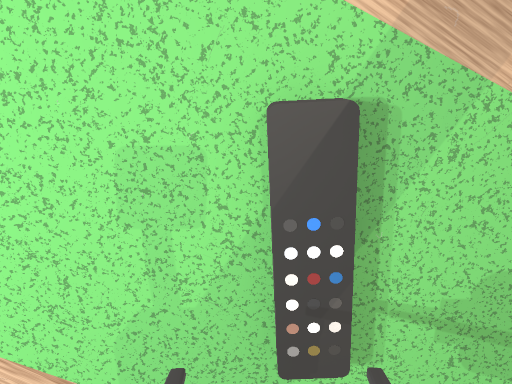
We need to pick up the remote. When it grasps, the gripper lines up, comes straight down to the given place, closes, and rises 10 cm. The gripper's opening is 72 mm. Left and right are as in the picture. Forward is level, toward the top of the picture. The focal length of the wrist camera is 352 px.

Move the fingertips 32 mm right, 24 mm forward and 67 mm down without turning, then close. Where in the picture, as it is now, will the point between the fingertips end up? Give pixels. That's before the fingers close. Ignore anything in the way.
[327, 242]

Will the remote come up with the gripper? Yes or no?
Yes

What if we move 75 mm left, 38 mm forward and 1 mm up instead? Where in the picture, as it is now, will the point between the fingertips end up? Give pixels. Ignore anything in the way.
[70, 290]
